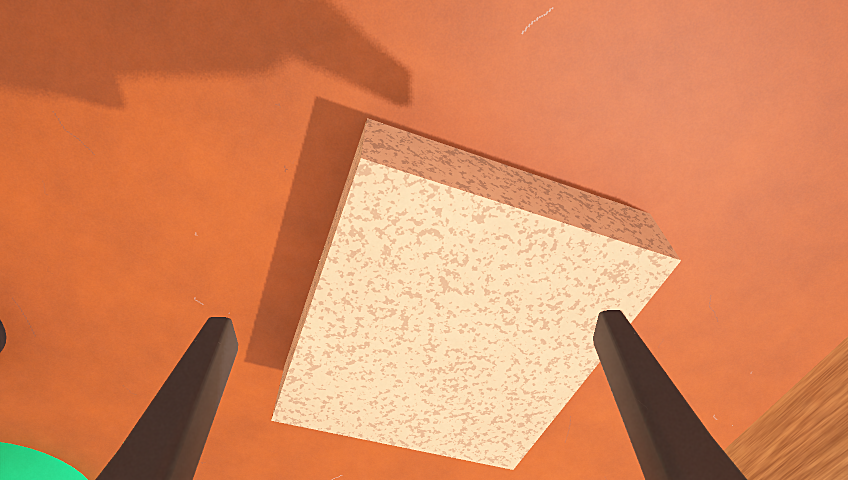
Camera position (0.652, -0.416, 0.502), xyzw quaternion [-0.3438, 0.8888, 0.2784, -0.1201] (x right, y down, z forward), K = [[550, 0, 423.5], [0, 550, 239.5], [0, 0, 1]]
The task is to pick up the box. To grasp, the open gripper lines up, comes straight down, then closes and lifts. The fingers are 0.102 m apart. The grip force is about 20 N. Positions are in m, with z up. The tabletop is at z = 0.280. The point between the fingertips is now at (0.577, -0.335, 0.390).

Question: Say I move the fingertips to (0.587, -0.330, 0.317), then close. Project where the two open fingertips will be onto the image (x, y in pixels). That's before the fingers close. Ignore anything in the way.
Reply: (252, 190) and (516, 186)

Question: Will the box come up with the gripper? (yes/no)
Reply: no

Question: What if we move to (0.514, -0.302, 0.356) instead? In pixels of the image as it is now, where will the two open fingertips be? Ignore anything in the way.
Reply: (350, 389) and (602, 384)

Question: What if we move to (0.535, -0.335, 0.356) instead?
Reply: (360, 319) and (640, 315)

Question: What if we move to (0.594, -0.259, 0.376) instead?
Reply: (85, 398) and (380, 392)

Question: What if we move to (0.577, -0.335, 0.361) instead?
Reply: (257, 269) and (571, 264)

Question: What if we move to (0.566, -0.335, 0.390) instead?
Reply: (268, 350) and (618, 344)

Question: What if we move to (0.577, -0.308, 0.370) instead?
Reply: (207, 332) and (513, 326)

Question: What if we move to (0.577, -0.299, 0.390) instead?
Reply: (173, 394) and (503, 387)
